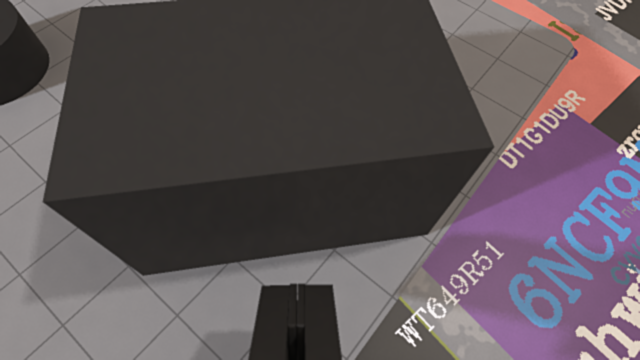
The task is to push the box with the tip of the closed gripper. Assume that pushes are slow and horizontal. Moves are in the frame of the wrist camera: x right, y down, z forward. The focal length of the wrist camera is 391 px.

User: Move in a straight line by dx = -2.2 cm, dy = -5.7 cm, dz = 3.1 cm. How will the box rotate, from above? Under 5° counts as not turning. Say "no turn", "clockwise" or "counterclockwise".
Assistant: clockwise

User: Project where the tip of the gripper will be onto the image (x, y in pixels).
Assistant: [247, 144]

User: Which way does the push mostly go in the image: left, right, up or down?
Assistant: up

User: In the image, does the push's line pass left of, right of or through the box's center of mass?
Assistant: Left of it
